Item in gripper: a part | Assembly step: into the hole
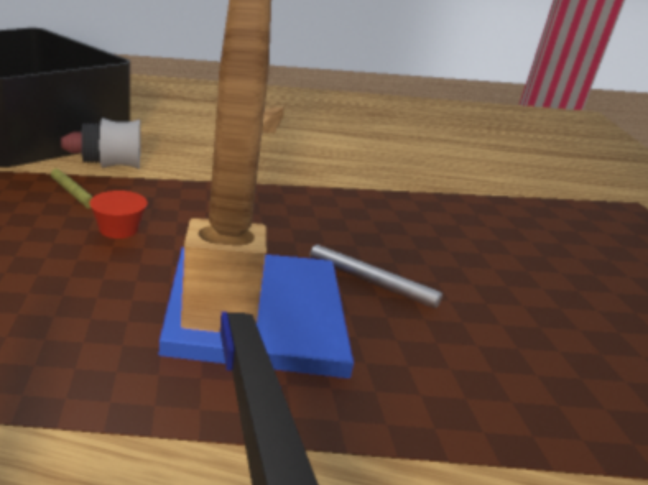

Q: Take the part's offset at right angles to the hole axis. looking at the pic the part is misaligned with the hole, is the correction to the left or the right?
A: to the left
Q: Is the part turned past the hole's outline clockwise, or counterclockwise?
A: clockwise
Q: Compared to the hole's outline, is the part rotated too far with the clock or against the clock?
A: with
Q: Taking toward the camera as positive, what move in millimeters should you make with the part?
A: 2.3 mm
